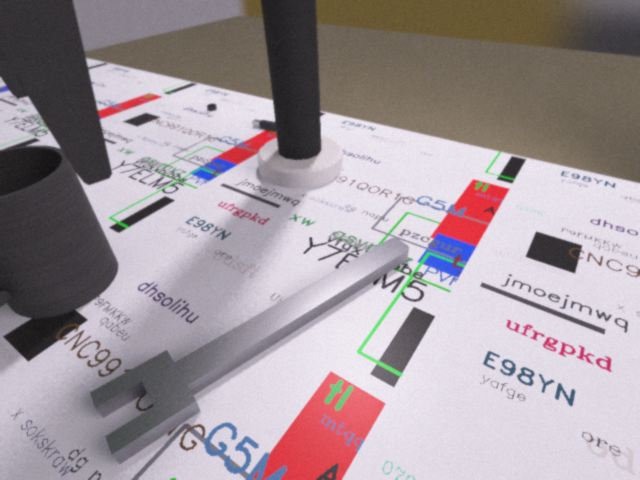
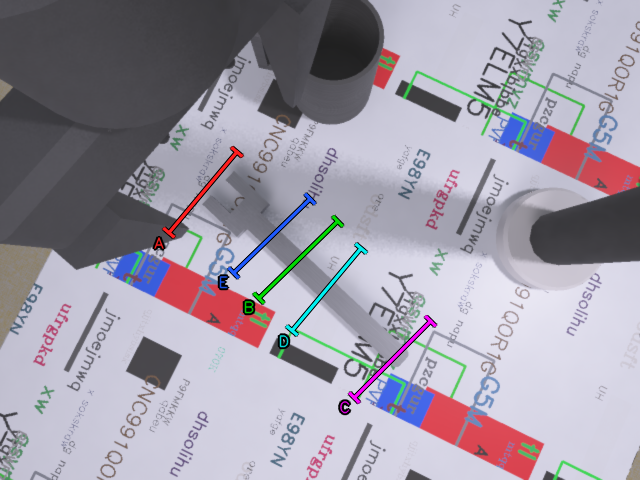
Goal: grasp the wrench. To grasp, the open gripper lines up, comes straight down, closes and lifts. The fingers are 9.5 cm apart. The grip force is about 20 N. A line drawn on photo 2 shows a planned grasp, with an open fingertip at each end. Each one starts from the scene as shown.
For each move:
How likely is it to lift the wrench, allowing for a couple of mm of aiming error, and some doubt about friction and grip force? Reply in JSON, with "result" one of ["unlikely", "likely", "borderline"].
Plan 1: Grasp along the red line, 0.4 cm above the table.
{"result": "unlikely"}
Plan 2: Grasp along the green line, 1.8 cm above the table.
{"result": "unlikely"}
